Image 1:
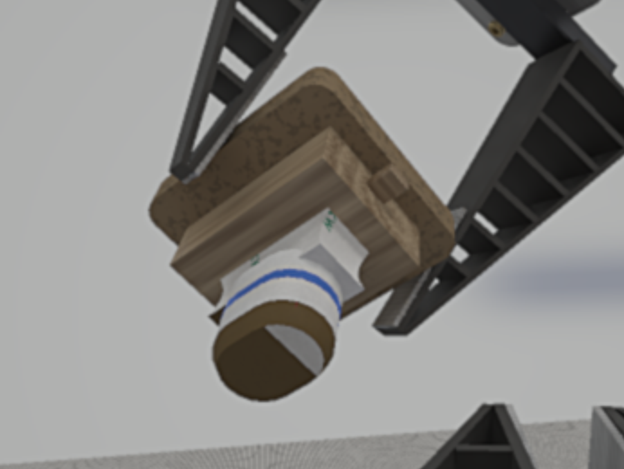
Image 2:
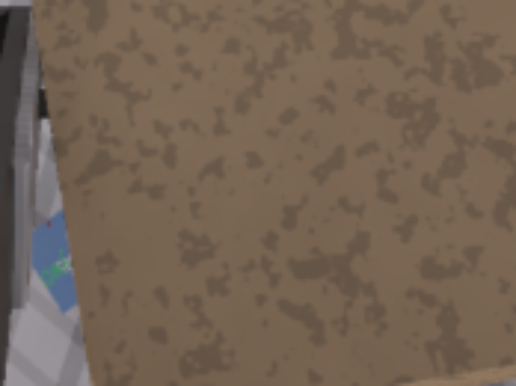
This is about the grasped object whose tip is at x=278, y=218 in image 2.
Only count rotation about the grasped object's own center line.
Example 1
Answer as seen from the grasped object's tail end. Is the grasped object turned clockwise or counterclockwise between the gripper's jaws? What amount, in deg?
10° counterclockwise
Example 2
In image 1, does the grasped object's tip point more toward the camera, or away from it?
toward
